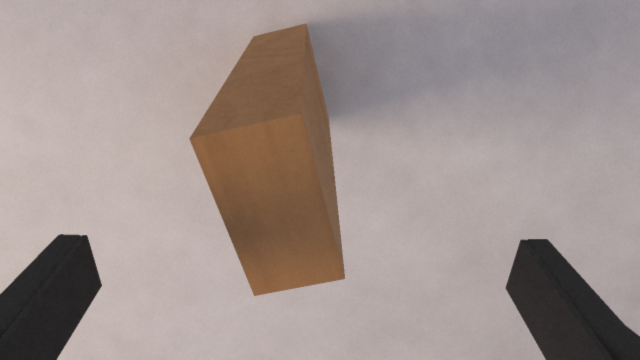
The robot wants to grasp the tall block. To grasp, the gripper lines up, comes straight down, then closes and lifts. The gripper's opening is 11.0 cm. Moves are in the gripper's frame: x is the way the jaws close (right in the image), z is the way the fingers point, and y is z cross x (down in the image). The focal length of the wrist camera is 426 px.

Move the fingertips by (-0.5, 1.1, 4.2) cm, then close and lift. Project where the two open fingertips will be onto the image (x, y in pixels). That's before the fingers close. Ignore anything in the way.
(139, 209) and (443, 213)

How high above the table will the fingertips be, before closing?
8.9 cm

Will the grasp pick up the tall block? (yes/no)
yes

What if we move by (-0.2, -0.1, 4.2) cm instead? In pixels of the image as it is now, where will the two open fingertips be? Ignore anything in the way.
(141, 178) and (457, 182)

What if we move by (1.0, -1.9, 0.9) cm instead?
(132, 181) and (551, 187)
